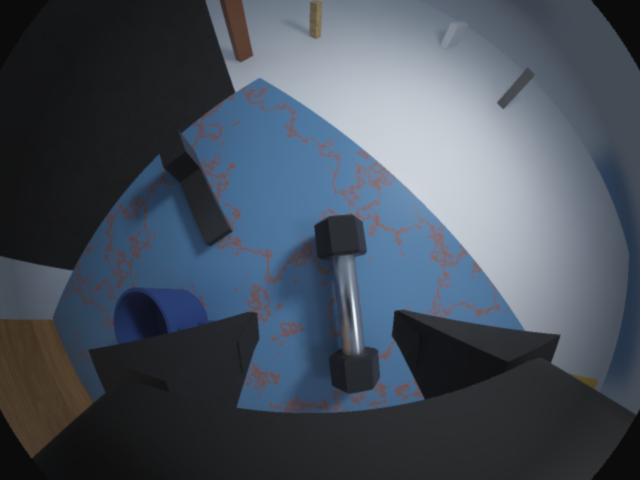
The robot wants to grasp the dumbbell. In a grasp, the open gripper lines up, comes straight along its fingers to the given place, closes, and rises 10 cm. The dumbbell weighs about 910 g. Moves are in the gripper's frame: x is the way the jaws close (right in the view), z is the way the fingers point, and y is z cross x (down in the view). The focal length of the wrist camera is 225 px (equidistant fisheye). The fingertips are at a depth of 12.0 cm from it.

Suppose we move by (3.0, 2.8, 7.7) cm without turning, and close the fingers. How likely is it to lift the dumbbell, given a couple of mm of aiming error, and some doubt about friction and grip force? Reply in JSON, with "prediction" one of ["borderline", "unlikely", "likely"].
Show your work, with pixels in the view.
Open fingertips: (311, 318) and (393, 315)
Their height above the table: 4.2 cm
Way in: clear.
Between the pads: nothing. They close 0.5 cm short of it.
Answer: {"prediction": "unlikely"}

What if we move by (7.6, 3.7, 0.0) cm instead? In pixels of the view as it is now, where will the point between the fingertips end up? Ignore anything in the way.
(435, 364)

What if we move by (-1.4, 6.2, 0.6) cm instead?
(305, 399)

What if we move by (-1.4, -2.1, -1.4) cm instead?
(299, 300)

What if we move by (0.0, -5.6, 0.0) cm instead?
(327, 227)
